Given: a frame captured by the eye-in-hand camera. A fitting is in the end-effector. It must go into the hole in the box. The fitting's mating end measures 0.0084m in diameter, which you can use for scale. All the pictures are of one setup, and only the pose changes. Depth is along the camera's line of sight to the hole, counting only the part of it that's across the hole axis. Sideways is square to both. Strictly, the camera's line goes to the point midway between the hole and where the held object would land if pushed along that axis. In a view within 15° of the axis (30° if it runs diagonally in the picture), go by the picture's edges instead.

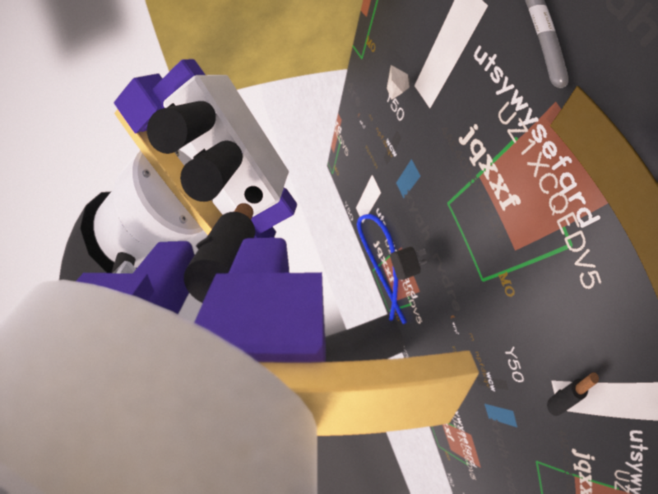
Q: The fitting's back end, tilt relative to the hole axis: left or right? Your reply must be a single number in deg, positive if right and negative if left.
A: +1
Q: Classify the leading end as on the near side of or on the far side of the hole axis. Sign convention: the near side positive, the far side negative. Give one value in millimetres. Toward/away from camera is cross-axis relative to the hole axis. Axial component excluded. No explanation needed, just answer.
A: -0.4
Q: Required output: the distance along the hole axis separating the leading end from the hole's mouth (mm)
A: 18.5 mm

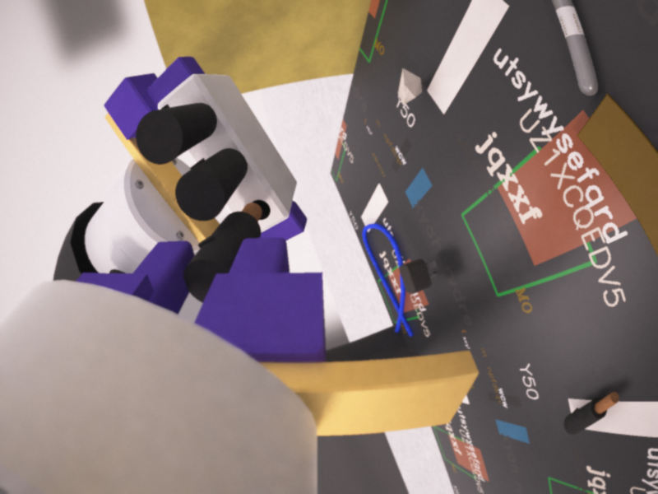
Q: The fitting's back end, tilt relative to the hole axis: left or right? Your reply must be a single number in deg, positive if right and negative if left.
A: -3
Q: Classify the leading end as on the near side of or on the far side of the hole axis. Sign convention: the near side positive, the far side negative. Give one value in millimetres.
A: -1.7
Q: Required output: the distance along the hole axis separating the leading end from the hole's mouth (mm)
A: 0.4 mm

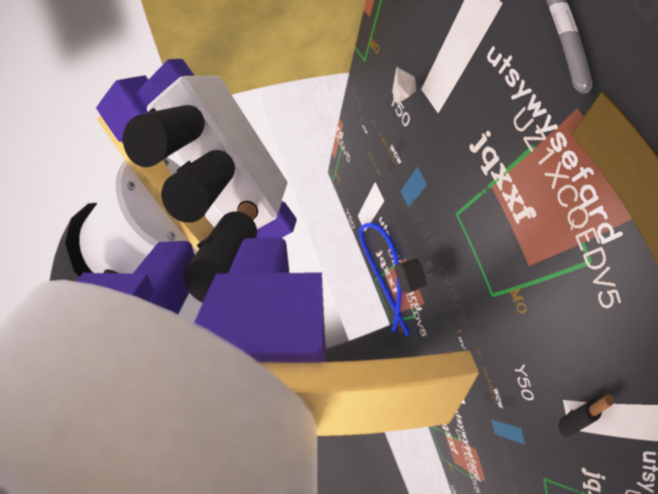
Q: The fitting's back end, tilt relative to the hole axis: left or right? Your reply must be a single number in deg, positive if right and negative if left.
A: 0
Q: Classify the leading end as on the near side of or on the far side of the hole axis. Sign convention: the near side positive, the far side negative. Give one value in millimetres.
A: 0.0
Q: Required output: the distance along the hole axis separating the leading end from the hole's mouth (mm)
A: 0.1 mm

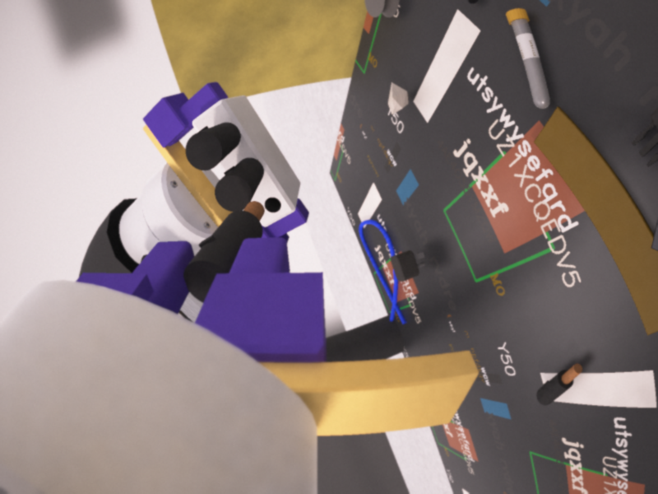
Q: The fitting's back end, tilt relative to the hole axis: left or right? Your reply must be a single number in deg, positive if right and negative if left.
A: -4
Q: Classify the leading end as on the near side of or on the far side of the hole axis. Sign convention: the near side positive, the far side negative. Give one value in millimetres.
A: +12.2
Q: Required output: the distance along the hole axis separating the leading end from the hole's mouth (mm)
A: 37.9 mm

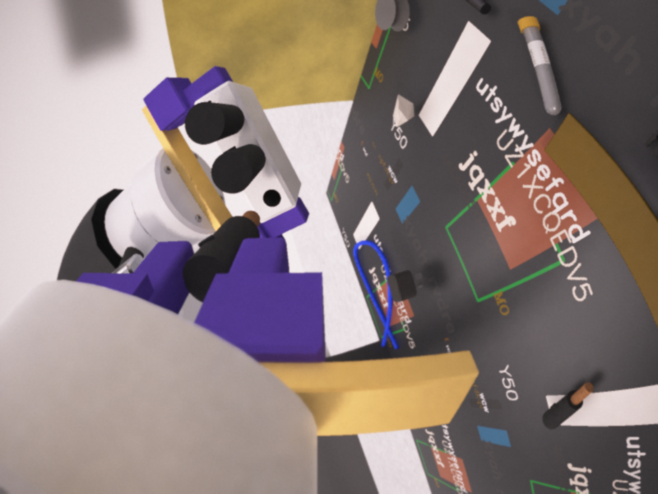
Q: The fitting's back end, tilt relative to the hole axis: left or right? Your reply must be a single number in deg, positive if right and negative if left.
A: -2
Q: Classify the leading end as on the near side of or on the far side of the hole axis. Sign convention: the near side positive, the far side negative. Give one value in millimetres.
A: -4.0
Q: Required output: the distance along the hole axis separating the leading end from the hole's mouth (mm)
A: 27.2 mm

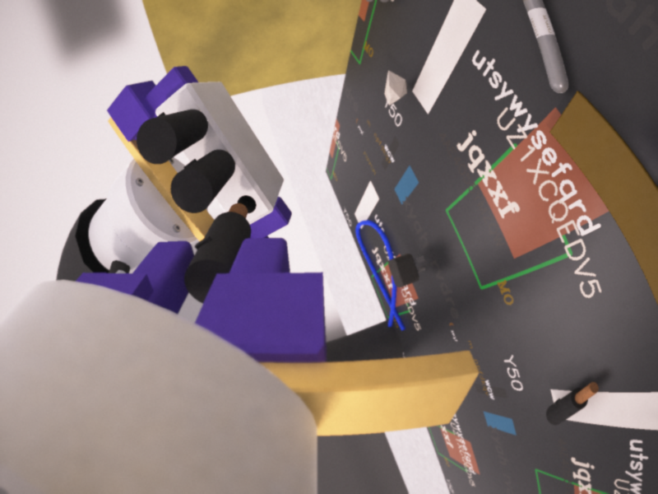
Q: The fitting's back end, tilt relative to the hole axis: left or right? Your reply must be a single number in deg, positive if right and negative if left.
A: +4
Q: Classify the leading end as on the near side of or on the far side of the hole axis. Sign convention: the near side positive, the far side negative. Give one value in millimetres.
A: +2.1
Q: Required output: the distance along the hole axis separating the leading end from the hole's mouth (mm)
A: 14.2 mm
